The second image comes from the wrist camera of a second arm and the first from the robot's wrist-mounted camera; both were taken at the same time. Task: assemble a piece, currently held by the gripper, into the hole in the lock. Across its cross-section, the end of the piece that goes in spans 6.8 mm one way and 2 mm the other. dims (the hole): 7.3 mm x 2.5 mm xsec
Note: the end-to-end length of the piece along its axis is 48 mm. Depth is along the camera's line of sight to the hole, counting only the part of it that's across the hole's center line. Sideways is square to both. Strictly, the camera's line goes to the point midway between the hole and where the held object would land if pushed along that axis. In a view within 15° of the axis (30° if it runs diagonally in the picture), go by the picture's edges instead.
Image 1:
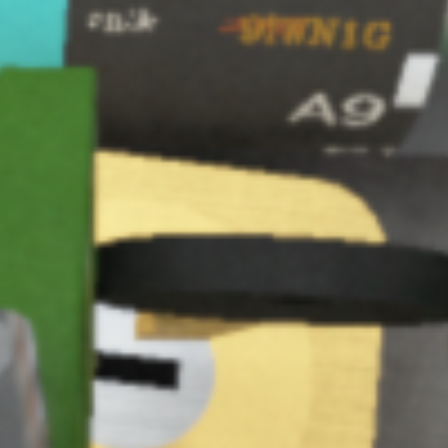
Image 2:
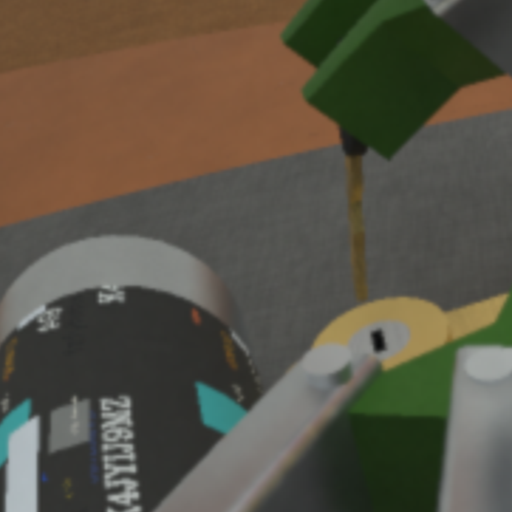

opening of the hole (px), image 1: (131, 370)
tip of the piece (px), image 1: (149, 326)
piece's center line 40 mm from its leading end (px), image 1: (288, 280)
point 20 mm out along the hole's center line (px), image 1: (153, 287)
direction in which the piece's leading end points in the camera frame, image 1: [-0.22, 0.11, 0.97]
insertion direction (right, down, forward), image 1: [-0.11, 0.34, 0.93]
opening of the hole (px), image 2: (378, 341)
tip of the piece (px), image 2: (361, 298)
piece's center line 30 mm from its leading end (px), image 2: (352, 141)
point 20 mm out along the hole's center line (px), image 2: (349, 253)
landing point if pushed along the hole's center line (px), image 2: (375, 340)
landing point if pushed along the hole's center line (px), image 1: (138, 364)
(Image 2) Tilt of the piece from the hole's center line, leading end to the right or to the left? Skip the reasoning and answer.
left
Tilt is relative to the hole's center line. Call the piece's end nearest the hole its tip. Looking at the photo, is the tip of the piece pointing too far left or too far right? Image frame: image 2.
It's pointing too far left.
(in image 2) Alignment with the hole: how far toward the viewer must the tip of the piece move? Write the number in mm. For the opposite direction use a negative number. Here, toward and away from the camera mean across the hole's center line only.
0.5
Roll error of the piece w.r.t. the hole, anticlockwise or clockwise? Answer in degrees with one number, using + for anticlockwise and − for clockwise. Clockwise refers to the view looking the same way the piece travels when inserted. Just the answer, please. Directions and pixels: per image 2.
5
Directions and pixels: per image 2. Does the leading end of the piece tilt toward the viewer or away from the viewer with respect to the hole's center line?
toward
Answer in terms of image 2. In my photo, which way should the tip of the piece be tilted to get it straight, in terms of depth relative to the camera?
Away from the camera
